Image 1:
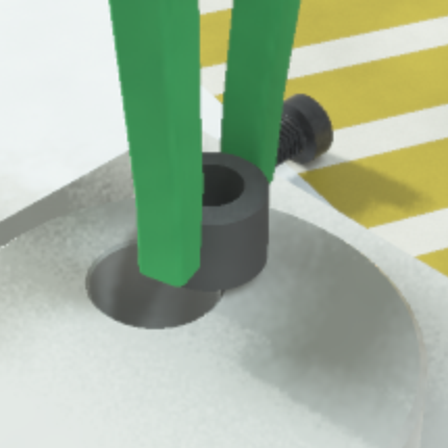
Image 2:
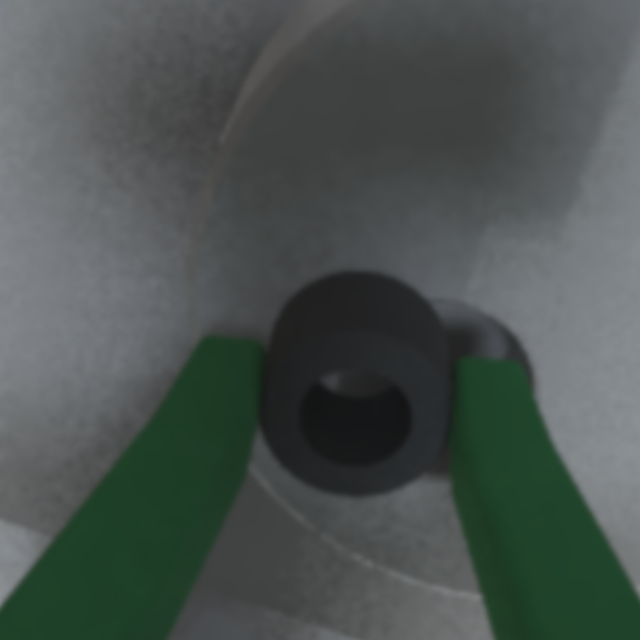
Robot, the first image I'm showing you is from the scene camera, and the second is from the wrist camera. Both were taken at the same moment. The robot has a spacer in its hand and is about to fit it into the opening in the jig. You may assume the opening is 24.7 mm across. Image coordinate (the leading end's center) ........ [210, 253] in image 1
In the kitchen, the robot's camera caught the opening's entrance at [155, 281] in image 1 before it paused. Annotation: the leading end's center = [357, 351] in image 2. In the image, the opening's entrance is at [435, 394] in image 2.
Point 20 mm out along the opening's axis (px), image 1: [156, 195]
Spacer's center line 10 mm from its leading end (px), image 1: [210, 211]
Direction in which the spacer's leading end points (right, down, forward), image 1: [-0.02, 0.85, 0.53]
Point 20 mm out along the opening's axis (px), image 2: [439, 480]
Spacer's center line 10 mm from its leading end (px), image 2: [356, 392]
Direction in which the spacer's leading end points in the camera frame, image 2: [0.07, -0.47, 0.88]
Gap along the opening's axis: 0.002 m
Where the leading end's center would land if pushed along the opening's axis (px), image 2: [358, 344]
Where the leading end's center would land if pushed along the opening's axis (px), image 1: [210, 260]
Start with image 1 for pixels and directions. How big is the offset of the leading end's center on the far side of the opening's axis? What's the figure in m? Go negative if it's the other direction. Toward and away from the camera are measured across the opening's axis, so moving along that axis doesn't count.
0.006
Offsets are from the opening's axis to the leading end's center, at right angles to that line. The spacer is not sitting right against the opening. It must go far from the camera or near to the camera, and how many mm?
Near to the camera, by 6 mm.
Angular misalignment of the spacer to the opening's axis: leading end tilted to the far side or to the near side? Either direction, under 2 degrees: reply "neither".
neither
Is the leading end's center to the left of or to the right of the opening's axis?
Right
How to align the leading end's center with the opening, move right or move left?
Left
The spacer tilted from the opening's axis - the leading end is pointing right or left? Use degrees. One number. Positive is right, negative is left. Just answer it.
1
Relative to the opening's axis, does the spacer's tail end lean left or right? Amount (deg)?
1 degree left
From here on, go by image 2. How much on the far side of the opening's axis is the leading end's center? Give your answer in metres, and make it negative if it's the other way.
-0.007
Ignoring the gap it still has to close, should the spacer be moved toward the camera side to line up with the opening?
No
